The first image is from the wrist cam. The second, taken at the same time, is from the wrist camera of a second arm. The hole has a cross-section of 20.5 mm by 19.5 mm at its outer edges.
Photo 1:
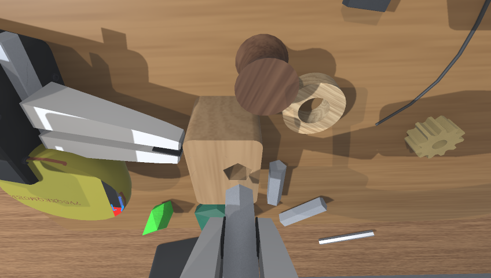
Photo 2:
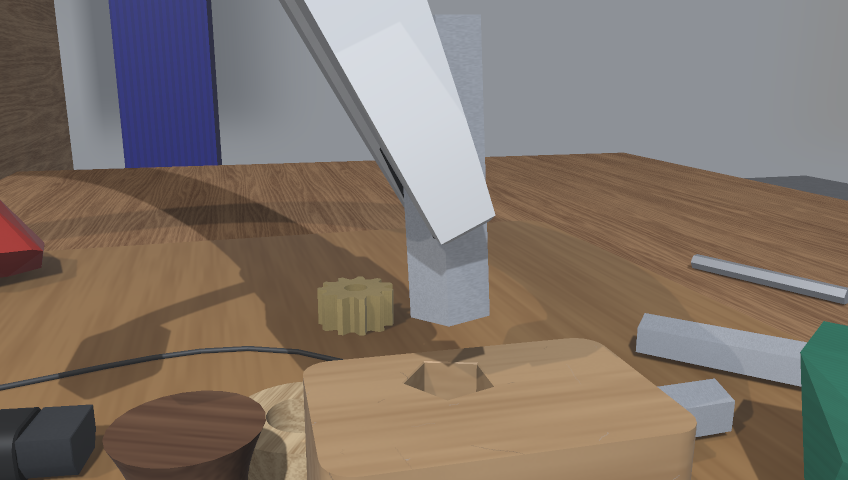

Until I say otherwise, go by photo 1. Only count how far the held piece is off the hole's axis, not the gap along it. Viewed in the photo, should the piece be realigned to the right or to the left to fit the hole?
Left
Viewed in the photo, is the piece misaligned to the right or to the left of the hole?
Right
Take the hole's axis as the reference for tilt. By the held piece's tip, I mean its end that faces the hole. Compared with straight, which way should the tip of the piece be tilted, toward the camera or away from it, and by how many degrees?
Toward the camera, 3°
